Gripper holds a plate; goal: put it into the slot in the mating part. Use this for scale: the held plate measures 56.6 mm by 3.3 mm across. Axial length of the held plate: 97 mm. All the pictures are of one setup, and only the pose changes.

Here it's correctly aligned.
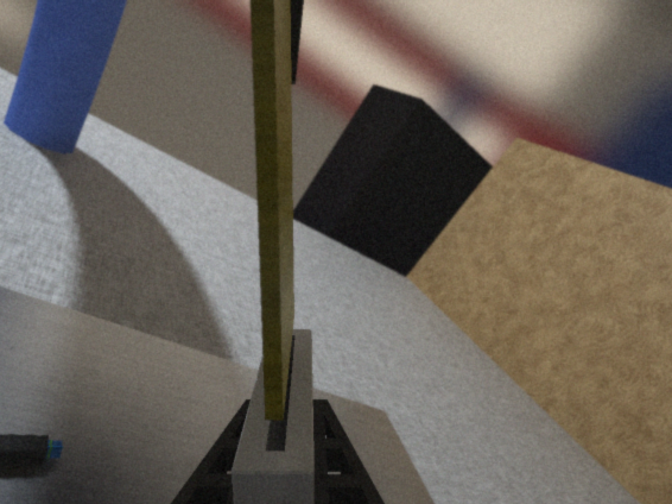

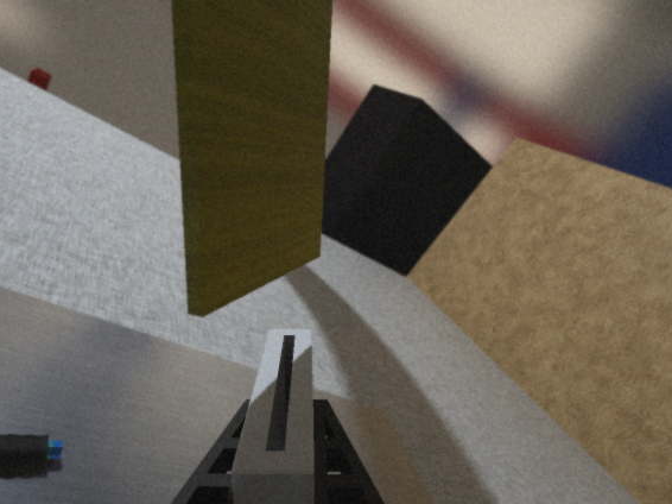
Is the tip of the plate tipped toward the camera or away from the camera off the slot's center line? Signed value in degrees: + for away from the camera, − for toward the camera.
2

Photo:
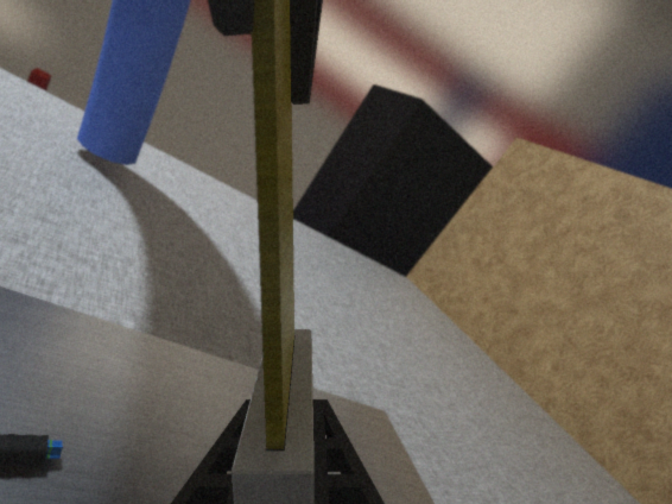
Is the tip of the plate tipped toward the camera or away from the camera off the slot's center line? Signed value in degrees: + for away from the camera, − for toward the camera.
0
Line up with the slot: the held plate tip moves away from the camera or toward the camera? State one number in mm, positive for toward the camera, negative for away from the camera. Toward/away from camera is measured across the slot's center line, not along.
0

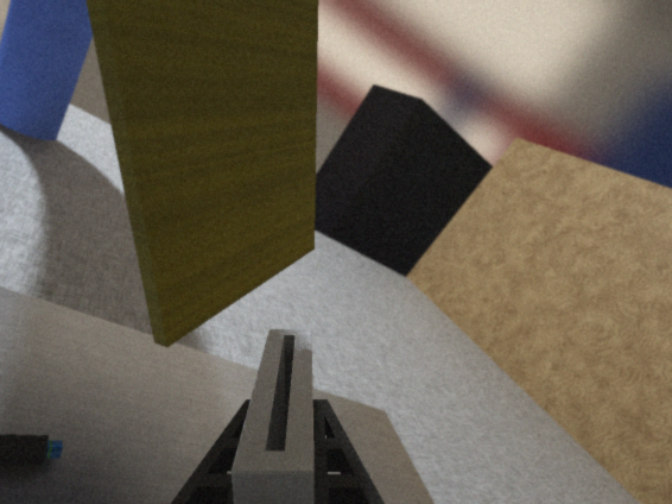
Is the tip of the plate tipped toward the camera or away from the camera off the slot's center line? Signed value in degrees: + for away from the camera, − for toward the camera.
11
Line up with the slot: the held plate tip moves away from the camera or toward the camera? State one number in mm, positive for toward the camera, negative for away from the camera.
0

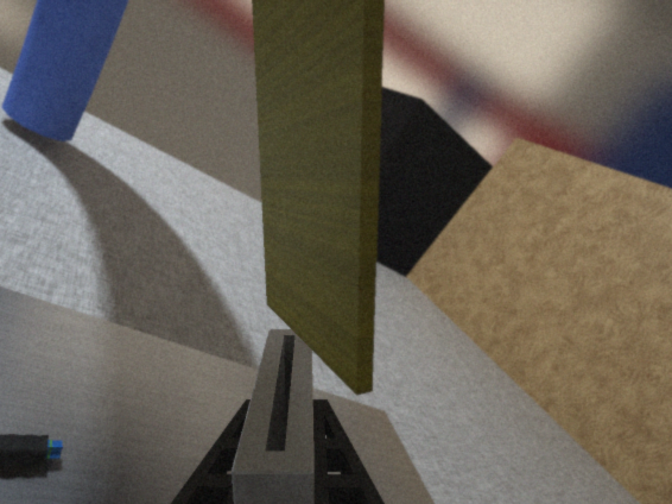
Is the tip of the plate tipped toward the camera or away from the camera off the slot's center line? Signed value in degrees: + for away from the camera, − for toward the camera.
1
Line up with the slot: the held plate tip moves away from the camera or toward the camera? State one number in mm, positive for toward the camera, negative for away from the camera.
-1

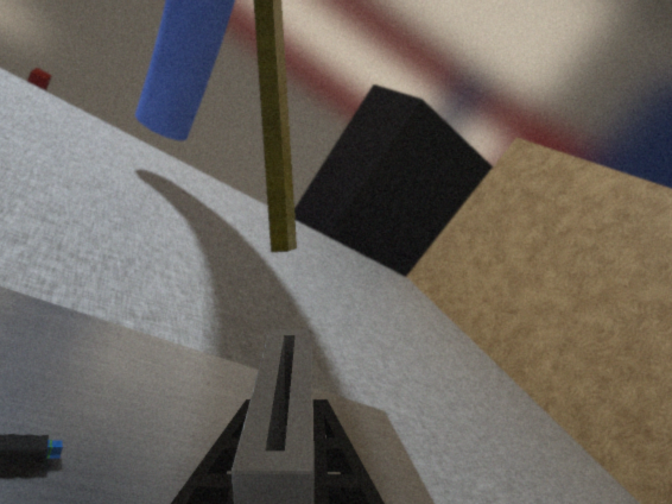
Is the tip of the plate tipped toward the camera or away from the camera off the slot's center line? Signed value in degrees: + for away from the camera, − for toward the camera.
-9
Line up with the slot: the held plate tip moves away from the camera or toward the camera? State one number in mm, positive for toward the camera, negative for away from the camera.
8

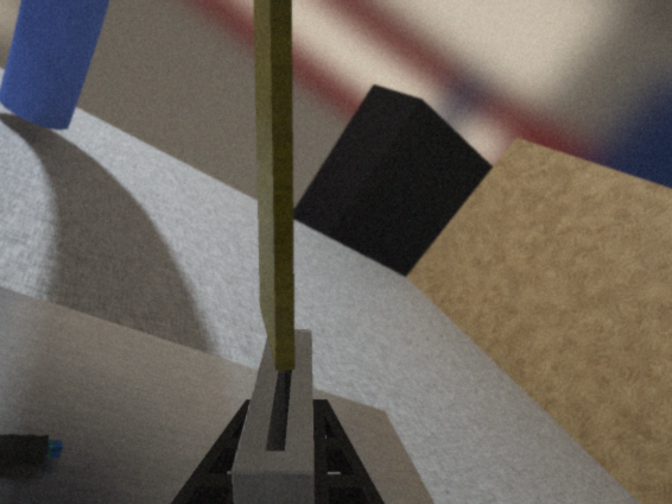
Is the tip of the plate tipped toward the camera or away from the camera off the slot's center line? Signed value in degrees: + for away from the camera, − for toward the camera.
-7
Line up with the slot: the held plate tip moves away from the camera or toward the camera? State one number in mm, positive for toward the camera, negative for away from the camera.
-2

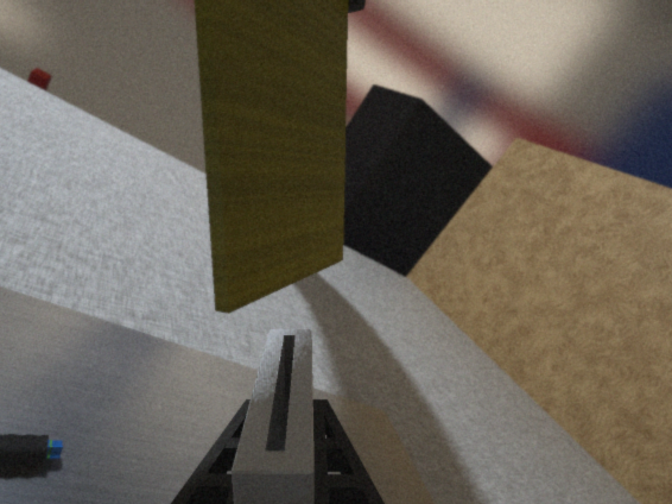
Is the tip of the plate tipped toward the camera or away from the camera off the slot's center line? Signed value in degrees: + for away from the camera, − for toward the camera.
0
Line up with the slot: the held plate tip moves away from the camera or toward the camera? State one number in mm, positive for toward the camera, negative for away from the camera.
5
